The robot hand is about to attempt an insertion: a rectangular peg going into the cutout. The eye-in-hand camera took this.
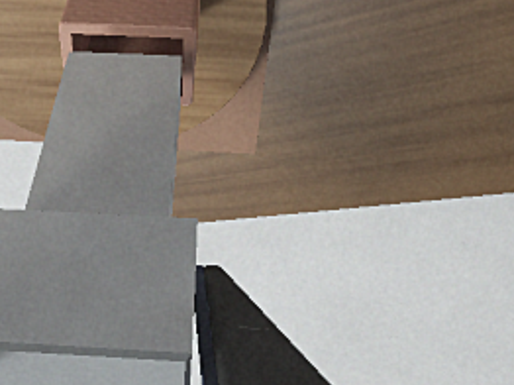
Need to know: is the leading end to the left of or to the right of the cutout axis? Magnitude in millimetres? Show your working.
Leading end at [126, 81], cutout at [128, 66]
Gap along the axis ≈ 7.3 mm
Pushed straight in, it lands at [129, 66]
Its miss has a component of 1.1 px to the right
Scale that way ≈ 3.51 px/mm
Offset = 1.1 / 3.51 = 0.3 mm
So: Right, 0.3 mm
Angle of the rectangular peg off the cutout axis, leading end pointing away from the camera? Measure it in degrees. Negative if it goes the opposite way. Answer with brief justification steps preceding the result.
If it were straight, the rectangular peg would be seen about 38° from end-on
It's seen about 35° from end-on
Its tail end leans 38 - 35 = 3° nearer to the camera, so its leading end points further from the camera
So: 3
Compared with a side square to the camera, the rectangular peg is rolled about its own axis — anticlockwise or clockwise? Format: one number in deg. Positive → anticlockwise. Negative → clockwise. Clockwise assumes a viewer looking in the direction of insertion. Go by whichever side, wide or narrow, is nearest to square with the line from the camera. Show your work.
Across its leading end, its midline runs from [76, 79] to [176, 83]
Square to the camera, that would run from [76, 72] to [175, 90]
So it's rolled about 10° anticlockwise
So: 10
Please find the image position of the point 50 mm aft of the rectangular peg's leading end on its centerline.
[105, 207]
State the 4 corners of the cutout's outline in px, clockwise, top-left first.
[70, 33], [183, 38], [181, 97], [76, 92]
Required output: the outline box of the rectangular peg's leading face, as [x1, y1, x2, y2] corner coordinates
[74, 53, 177, 109]
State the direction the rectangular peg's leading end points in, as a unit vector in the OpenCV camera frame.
[0.07, -0.70, 0.71]
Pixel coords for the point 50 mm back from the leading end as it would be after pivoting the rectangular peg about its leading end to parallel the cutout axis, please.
[102, 214]
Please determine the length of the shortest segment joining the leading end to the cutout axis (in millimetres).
0.4 mm
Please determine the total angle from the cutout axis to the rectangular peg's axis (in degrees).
3°
